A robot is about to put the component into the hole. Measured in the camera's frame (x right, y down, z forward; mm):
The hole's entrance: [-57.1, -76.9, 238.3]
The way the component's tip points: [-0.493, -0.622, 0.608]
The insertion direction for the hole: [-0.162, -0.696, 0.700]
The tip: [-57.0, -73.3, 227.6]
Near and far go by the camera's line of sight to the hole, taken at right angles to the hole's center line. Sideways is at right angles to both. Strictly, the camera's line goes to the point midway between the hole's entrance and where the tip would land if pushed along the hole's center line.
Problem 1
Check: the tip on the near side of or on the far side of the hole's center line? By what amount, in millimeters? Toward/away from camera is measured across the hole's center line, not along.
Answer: 4.6 mm to the near side
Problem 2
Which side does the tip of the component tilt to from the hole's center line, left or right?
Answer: left
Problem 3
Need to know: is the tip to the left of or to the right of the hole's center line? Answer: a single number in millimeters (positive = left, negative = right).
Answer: 2.4
